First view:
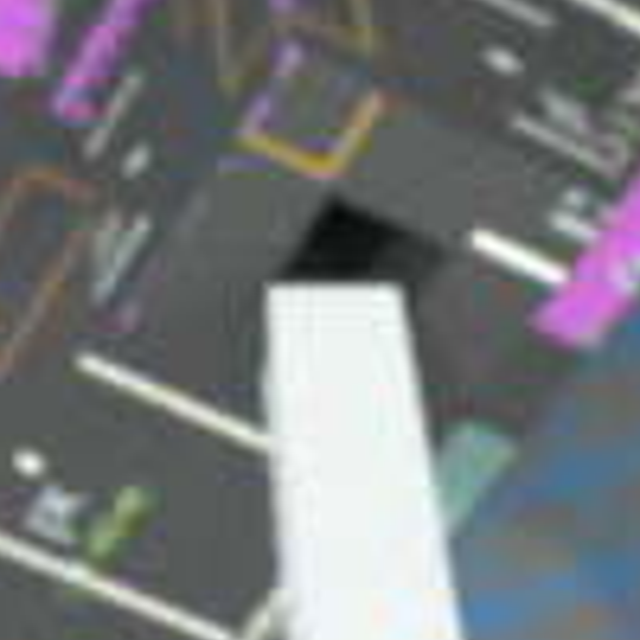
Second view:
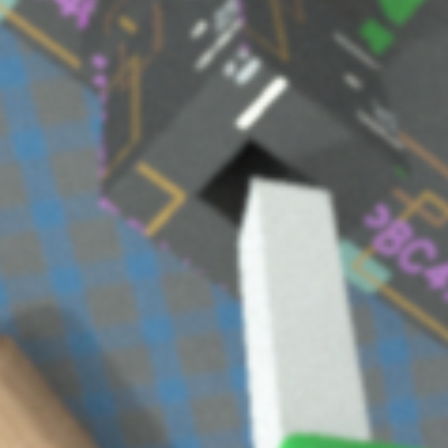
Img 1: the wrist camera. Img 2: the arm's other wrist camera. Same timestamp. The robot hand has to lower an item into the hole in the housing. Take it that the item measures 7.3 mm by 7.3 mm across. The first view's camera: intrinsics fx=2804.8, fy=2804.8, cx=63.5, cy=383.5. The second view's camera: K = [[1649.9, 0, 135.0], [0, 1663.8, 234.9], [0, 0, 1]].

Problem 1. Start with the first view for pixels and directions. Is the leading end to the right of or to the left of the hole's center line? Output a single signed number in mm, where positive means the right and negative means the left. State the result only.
-2
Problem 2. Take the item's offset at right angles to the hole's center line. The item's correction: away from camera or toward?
Toward the camera.
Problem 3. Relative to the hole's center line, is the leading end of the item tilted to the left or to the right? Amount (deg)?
right, 1°
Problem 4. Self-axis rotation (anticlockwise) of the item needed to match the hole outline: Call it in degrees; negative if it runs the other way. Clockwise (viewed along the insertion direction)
-29
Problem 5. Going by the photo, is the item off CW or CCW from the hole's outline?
It's off 29° CCW.
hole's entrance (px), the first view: x=355, y=280
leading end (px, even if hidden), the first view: x=330, y=339
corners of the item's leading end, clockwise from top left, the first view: x=277, y=292, x=387, y=292, x=382, y=386, x=274, y=386
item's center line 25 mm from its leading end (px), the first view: x=363, y=590
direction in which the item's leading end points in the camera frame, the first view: [0.01, -0.52, 0.85]
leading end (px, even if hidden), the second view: x=283, y=215
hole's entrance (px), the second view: x=254, y=190
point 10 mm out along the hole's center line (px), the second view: x=261, y=241
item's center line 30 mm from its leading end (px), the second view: x=305, y=400
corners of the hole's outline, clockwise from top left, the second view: x=250, y=137, x=313, y=184, x=258, y=241, x=195, y=195
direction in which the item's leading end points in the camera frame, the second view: [0.01, -0.52, 0.85]
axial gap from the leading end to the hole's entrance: 2 mm
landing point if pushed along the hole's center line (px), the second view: x=282, y=207
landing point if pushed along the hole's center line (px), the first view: x=328, y=326
